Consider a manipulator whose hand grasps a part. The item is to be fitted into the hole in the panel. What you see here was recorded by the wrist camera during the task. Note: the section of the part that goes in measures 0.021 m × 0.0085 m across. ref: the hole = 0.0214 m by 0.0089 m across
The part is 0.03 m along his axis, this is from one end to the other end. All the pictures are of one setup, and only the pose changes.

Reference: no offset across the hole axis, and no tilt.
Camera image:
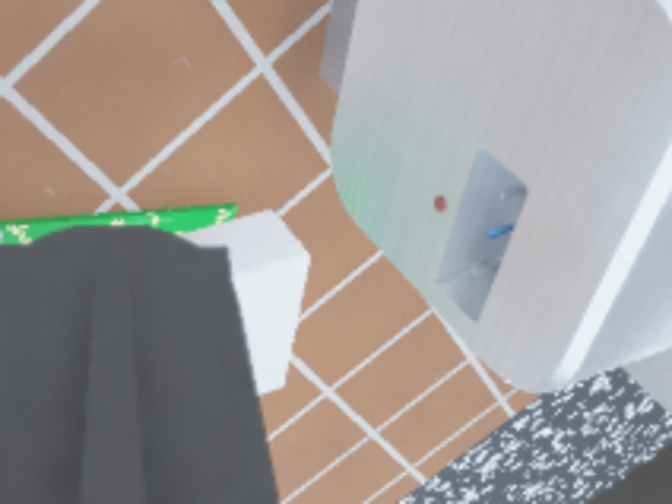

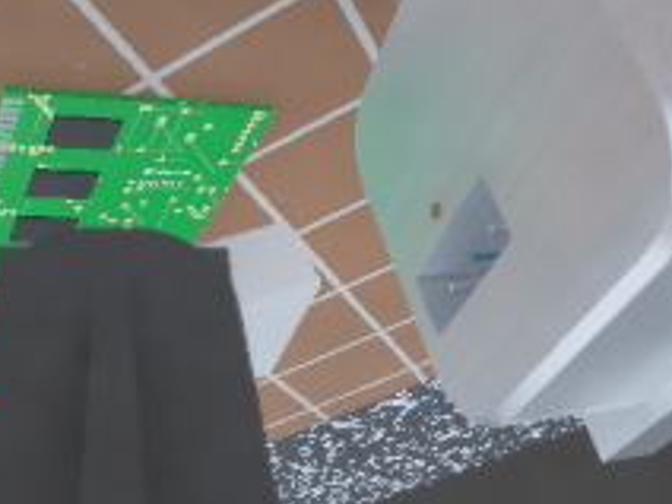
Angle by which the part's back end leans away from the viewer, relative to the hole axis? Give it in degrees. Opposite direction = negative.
-7
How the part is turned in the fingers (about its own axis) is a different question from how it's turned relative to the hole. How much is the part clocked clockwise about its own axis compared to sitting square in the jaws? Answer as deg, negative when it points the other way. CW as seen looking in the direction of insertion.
16
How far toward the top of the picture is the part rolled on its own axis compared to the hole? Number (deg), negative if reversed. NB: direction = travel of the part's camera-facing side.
-1
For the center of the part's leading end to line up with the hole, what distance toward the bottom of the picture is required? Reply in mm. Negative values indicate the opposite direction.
-2
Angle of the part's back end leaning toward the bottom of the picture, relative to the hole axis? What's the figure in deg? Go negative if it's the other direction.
9
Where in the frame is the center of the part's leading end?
(278, 301)

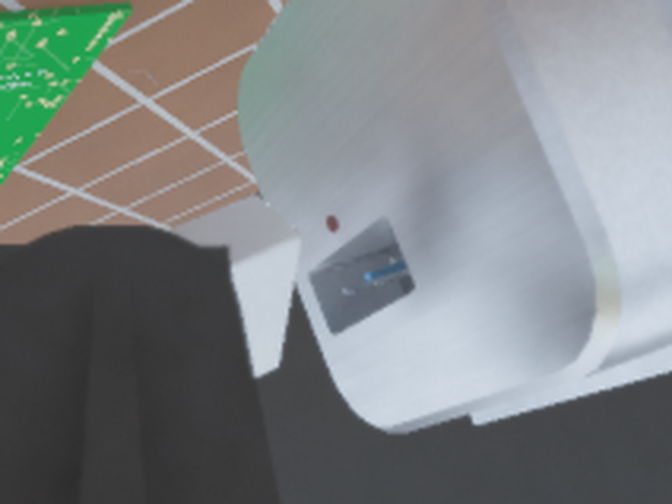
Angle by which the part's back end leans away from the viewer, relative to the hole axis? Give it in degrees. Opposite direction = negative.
-5
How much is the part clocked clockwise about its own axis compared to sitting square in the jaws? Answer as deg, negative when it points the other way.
0
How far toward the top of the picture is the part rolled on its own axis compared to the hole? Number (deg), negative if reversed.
32
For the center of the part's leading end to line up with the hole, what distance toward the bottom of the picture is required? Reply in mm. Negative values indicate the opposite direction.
3
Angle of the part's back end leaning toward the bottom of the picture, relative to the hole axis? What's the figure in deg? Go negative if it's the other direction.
7
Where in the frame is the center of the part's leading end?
(268, 283)
